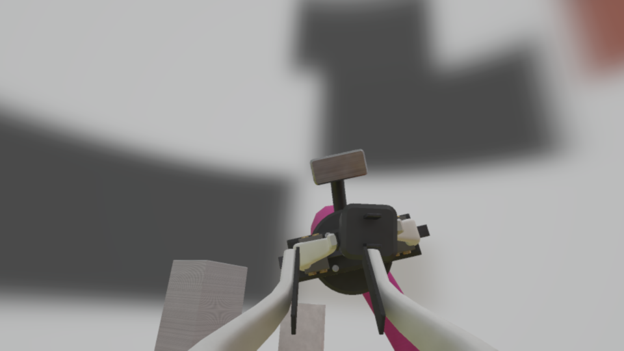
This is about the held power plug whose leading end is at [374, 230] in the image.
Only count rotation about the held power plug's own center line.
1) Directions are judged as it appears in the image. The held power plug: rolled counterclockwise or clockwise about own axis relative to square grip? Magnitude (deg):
15° clockwise

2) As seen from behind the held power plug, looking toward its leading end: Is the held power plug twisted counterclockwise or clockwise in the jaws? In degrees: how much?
15° counterclockwise

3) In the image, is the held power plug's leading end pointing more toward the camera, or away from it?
Toward

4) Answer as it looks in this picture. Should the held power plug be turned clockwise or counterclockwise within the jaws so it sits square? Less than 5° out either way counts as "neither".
Counterclockwise

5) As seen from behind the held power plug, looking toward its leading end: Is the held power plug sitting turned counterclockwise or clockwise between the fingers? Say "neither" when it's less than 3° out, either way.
Counterclockwise
